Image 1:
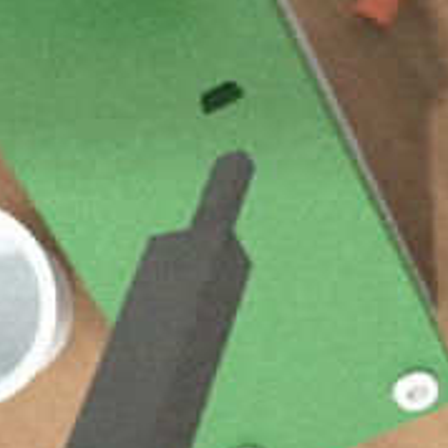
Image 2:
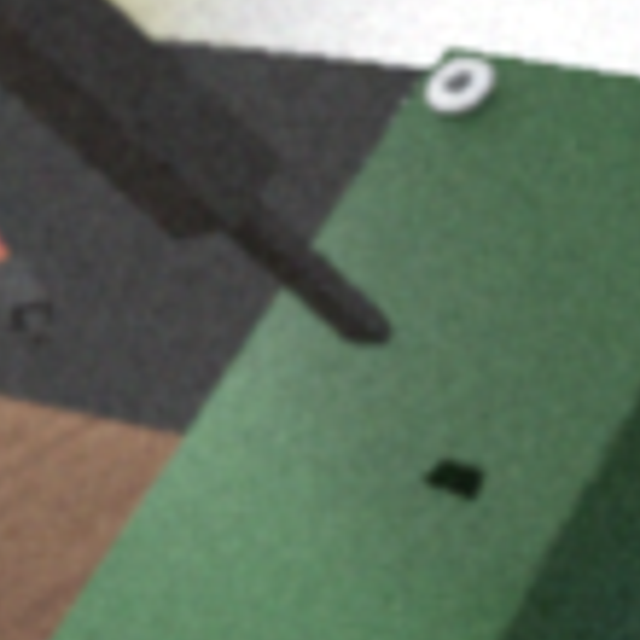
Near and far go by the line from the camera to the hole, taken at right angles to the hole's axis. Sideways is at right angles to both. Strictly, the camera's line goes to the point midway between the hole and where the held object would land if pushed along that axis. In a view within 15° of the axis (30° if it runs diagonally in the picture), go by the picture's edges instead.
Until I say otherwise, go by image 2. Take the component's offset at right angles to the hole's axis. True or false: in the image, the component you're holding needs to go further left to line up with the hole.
True
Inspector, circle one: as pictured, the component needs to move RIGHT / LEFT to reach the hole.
Left
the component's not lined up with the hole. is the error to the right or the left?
to the right
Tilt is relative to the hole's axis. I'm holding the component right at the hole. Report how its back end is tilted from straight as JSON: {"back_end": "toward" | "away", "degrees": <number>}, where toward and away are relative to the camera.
{"back_end": "away", "degrees": 21}
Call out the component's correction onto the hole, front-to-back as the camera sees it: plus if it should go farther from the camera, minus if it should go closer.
-0.9 mm
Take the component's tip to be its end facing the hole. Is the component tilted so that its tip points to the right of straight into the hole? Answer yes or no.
yes
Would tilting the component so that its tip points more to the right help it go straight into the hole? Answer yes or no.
no
